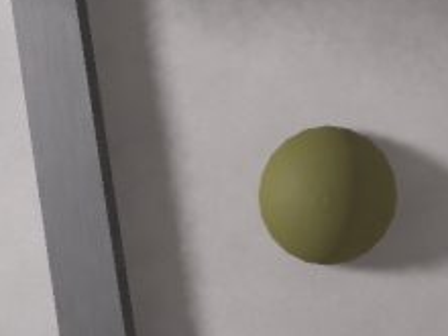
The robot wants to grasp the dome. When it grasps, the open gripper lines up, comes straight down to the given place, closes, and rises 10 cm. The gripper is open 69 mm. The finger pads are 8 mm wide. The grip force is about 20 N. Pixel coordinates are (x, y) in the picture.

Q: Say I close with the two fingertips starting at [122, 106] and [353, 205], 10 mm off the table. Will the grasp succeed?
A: No
